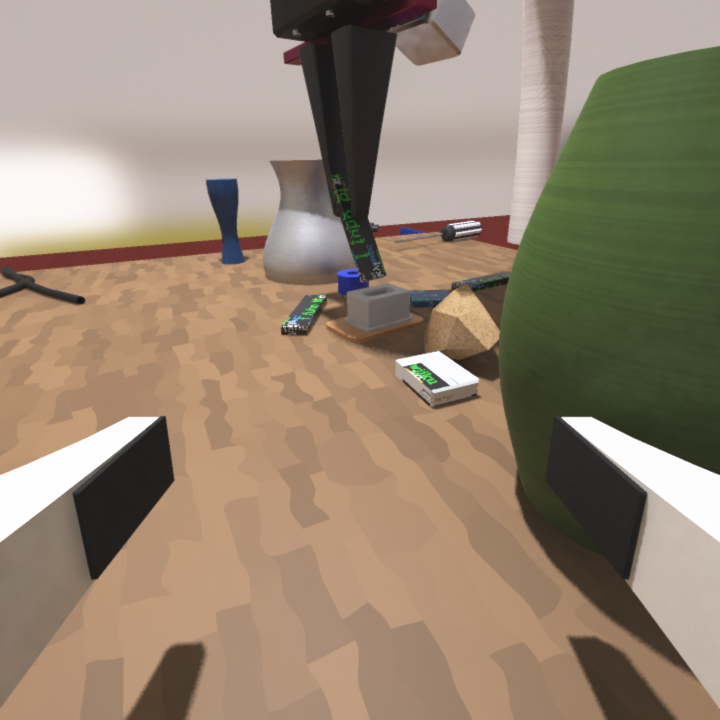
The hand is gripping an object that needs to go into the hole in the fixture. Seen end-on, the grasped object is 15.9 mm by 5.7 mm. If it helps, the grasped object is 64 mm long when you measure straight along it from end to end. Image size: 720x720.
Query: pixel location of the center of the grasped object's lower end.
[374, 278]
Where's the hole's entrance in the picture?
[378, 291]
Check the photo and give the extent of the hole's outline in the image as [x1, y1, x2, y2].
[361, 287, 395, 296]
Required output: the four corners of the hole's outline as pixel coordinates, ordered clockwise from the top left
[361, 292], [386, 287], [395, 290], [370, 296]
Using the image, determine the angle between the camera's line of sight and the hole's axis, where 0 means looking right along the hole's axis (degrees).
74
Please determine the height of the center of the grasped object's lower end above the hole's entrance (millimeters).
8.4
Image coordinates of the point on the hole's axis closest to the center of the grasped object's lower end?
[378, 277]
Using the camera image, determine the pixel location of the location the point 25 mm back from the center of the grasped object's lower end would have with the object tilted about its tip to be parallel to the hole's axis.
[373, 235]
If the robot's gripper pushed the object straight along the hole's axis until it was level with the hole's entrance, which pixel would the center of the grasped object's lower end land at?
[374, 292]
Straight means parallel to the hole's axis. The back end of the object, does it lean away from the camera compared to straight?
Yes
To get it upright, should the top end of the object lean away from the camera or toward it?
toward
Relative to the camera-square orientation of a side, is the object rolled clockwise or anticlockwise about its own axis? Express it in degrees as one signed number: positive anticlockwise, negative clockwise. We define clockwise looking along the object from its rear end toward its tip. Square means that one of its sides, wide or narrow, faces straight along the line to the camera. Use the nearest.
36
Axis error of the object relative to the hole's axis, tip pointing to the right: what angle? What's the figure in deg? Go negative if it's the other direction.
18
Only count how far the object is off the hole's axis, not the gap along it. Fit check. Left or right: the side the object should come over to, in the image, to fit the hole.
Right
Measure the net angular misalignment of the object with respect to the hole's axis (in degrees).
30
